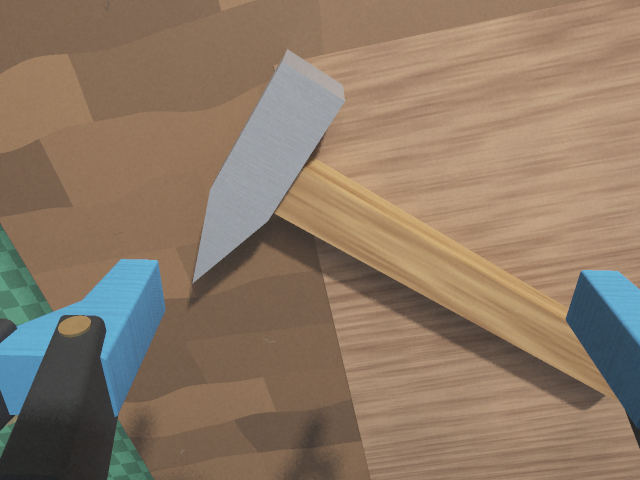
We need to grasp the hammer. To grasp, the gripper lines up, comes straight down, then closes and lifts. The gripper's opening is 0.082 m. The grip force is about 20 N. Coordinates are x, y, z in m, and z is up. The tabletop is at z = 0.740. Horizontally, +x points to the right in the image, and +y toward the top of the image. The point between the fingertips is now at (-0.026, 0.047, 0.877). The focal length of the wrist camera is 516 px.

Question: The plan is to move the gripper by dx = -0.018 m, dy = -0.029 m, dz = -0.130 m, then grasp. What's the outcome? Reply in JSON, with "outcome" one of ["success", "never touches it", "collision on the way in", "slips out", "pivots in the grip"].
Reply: {"outcome": "success"}

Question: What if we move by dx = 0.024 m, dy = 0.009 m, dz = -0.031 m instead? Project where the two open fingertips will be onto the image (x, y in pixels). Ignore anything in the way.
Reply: (289, 185) and (625, 193)

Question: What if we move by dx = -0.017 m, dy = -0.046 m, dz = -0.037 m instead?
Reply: (161, 344) and (429, 350)
